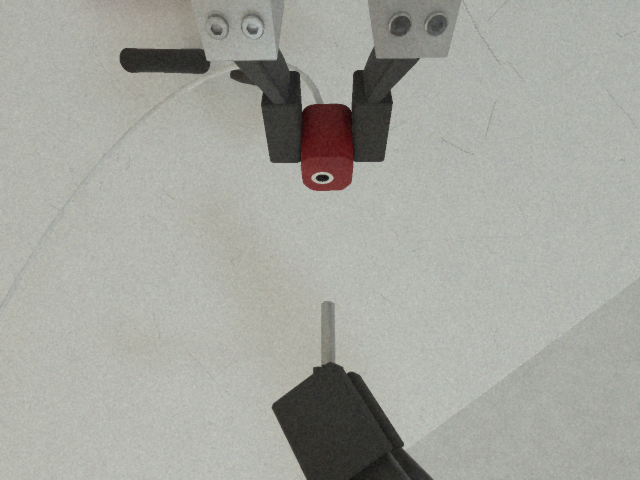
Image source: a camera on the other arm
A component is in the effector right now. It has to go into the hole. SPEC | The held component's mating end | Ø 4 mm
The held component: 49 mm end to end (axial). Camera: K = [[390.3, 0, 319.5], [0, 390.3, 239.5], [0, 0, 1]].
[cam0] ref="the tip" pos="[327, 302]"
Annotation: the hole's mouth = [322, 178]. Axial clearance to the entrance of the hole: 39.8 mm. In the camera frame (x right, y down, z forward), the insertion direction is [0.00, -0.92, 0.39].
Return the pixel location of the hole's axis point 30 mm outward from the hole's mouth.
[322, 266]
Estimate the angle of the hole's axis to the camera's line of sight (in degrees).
58
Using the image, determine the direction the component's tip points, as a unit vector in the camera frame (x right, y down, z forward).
[0.00, -0.92, 0.39]
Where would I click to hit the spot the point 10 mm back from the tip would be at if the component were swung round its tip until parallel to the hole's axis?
[328, 337]
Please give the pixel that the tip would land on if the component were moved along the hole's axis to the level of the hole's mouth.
[327, 182]
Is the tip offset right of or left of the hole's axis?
Right
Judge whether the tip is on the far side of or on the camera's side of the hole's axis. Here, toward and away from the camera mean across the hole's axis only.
Far side
